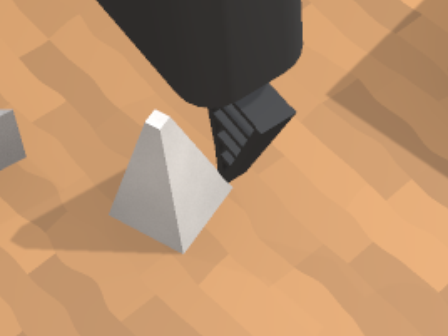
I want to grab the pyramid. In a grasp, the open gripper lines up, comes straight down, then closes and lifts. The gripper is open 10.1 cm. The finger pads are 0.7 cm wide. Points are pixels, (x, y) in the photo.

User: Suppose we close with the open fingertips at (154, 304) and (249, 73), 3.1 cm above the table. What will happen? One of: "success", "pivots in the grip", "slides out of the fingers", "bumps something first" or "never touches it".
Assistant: never touches it
